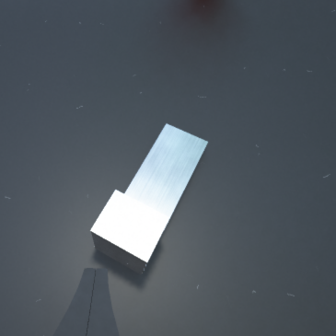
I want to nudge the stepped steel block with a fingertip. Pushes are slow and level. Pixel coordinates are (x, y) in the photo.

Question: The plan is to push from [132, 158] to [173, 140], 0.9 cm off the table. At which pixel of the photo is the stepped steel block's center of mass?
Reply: [144, 208]

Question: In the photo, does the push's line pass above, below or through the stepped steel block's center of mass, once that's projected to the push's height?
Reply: Above it

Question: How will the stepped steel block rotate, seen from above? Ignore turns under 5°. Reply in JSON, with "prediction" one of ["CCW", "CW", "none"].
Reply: {"prediction": "CW"}
